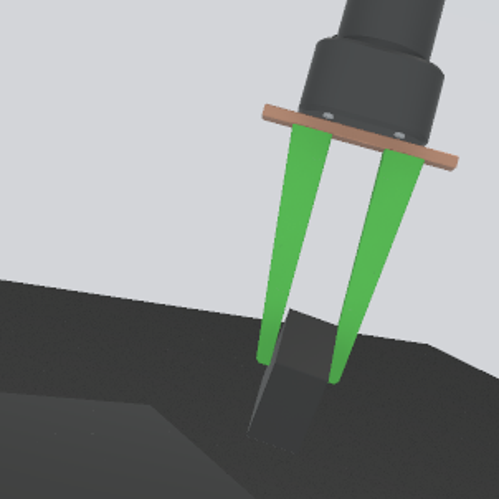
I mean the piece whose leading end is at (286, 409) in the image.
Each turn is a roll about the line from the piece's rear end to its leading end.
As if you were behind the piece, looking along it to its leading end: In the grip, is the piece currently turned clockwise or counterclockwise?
Counterclockwise

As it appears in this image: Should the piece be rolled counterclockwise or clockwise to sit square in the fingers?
Counterclockwise

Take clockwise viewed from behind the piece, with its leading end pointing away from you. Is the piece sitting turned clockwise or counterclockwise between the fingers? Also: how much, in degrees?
Counterclockwise, 5 degrees
